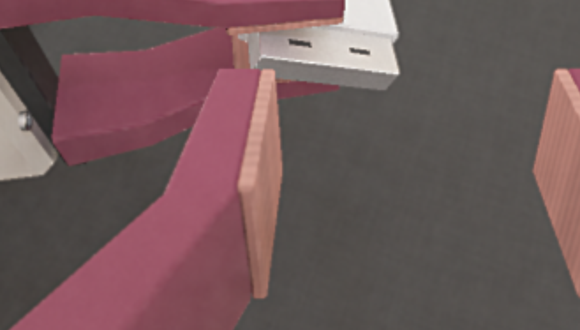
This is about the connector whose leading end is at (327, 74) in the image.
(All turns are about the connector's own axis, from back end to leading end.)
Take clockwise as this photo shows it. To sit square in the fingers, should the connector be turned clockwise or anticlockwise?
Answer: Anticlockwise
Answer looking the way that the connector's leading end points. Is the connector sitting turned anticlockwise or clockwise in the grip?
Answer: Anticlockwise
